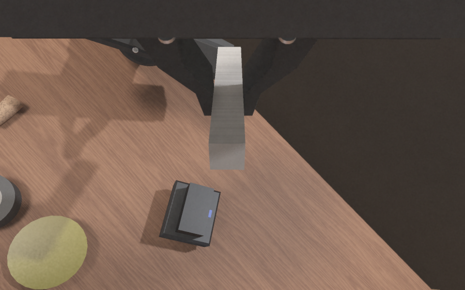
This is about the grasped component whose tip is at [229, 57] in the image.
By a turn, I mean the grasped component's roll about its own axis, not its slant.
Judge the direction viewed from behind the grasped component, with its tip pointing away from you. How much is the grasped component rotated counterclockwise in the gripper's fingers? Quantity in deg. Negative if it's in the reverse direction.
0

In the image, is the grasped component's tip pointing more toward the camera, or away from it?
Away
